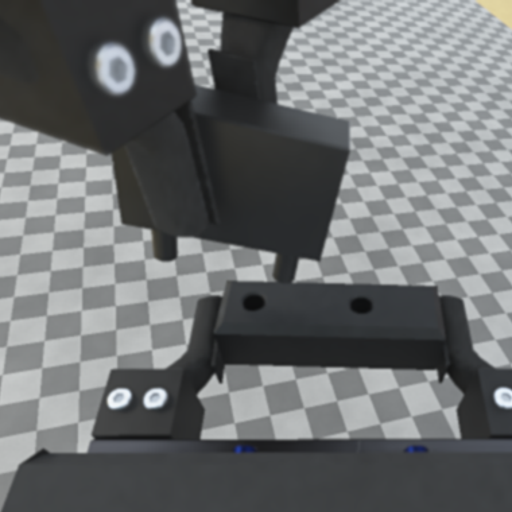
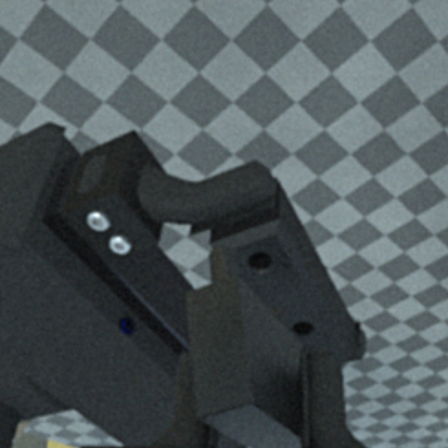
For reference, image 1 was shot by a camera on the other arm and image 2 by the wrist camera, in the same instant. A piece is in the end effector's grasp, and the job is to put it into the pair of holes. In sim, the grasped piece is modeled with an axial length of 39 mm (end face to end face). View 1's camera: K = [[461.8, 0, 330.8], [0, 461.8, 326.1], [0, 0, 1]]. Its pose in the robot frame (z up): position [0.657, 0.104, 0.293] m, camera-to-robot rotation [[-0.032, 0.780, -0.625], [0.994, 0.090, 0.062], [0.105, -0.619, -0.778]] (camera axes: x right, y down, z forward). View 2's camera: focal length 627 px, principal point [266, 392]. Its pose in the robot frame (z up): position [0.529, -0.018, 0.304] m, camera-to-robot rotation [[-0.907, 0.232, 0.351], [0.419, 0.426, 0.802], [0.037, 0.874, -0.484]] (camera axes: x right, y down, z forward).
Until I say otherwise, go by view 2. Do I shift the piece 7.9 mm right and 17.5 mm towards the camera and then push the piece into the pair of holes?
No. That move goes the wrong way. Swing the piece's tail end 8° left and 10° towards the camera, pivoting on its leading end. Move the piece 7.9 mm right and 17.5 mm away from the camera. Then slide it straight in.
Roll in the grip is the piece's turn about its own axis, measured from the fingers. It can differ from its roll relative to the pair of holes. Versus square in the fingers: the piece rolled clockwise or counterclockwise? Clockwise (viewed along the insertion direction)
Counterclockwise
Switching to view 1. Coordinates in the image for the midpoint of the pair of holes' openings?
[307, 302]
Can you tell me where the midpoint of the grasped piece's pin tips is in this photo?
[225, 266]
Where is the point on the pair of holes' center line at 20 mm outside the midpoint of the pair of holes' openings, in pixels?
[304, 243]
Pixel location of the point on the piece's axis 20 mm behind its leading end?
[230, 195]
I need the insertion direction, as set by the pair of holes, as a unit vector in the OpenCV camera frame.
[0.00, 0.62, 0.78]
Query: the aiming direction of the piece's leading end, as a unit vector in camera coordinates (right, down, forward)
[-0.22, 0.64, 0.73]
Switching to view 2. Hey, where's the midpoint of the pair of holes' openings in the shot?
[282, 298]
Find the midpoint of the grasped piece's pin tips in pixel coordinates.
[250, 284]
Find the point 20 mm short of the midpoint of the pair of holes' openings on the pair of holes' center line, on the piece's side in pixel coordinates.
[283, 359]
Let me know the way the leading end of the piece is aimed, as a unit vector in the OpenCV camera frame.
[-0.13, -0.90, 0.41]
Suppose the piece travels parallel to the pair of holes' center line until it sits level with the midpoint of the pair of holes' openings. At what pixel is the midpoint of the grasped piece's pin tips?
[251, 248]
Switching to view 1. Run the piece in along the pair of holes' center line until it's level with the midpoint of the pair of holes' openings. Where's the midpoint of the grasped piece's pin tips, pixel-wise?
[233, 299]
